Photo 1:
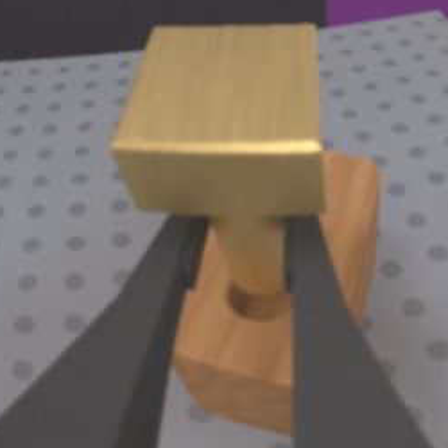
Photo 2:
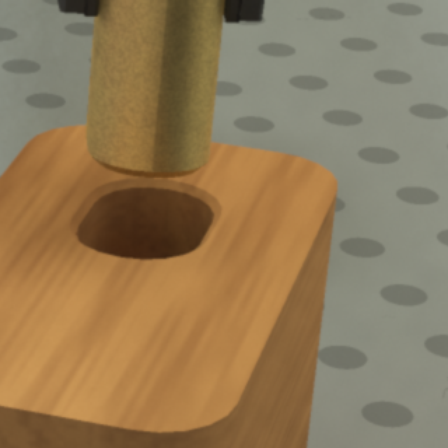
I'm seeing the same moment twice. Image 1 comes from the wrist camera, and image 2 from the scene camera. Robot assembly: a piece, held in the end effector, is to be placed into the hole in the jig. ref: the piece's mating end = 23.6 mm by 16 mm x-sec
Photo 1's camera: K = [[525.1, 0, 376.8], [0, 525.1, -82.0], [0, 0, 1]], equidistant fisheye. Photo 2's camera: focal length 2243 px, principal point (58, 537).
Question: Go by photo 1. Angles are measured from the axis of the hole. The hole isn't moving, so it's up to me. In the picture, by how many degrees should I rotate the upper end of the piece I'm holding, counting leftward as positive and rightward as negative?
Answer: -3°

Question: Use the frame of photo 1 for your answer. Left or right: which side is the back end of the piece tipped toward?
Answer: Left

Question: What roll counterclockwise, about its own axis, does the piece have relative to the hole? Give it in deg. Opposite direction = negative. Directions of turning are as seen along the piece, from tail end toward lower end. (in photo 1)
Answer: 17

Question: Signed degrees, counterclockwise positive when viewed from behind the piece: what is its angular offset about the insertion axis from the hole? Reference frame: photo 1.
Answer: +17

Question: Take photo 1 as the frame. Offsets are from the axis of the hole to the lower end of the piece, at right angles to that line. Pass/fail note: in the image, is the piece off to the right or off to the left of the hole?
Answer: Off to the right

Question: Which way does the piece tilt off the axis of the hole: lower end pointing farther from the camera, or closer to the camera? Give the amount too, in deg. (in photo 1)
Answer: Farther, 6°

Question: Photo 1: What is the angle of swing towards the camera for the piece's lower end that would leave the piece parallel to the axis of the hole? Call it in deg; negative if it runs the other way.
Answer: 6

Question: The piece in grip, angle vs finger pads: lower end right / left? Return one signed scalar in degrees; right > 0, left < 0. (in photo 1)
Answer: 1

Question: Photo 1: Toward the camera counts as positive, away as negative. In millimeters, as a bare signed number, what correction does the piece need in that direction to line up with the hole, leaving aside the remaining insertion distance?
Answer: 1.0
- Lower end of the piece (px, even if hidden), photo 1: (263, 256)
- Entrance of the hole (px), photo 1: (264, 281)
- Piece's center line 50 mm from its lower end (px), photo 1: (230, 119)
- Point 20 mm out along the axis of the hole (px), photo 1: (255, 235)
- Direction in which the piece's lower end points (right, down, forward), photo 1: [-0.02, 0.92, 0.39]
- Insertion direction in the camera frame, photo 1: [-0.04, 0.96, 0.29]
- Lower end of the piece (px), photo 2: (146, 153)
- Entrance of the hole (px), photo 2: (146, 217)
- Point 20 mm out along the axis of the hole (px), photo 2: (155, 77)
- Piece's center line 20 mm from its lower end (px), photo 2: (159, 3)
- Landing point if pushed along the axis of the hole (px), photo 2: (141, 220)
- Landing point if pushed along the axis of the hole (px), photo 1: (266, 277)

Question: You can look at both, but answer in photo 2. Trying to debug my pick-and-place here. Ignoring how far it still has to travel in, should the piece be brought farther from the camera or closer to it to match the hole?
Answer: Farther

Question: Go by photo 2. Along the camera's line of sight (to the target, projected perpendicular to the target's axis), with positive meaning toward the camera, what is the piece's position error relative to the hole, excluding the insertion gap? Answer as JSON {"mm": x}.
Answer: {"mm": 1.2}
